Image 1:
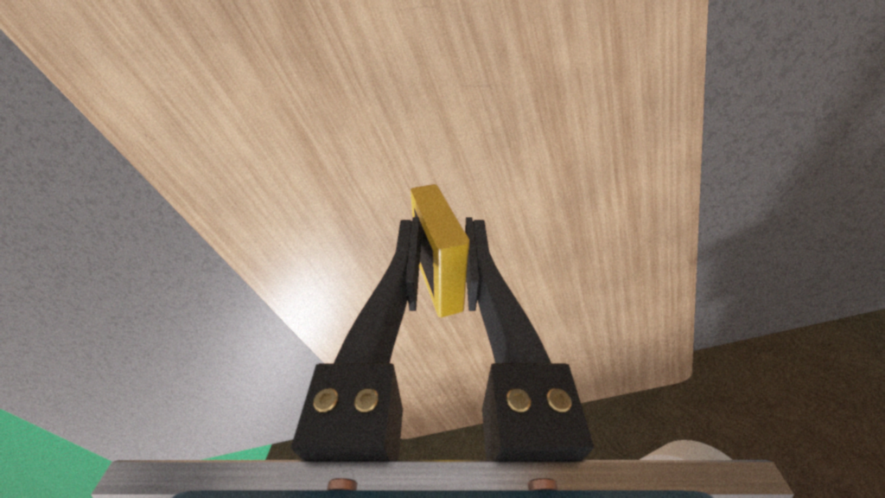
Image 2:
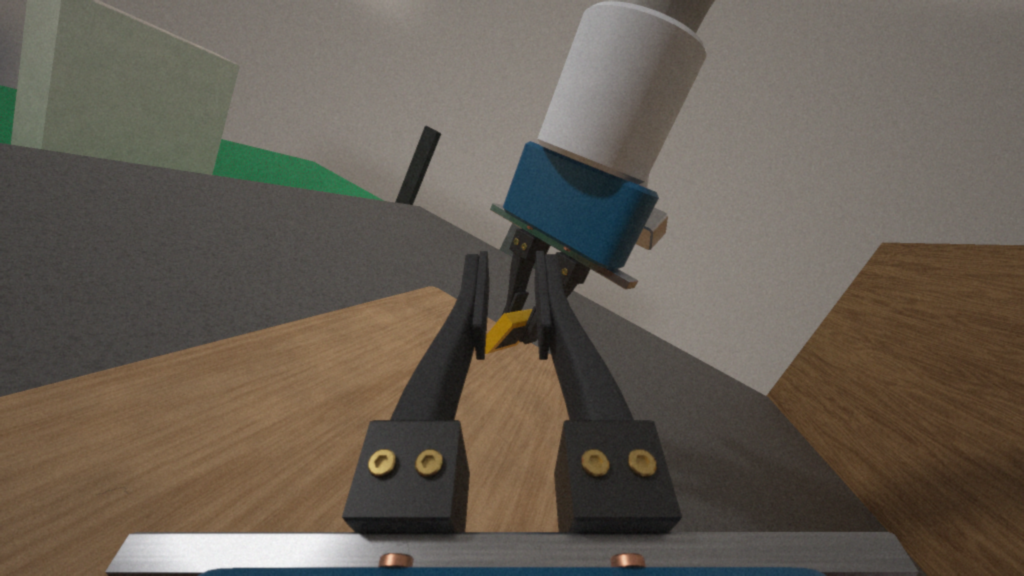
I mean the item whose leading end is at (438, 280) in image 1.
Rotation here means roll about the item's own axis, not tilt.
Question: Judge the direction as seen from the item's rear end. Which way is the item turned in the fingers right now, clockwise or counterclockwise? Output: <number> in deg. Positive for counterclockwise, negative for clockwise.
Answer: 18

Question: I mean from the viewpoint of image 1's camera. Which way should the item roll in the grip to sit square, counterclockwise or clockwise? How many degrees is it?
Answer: 18° clockwise
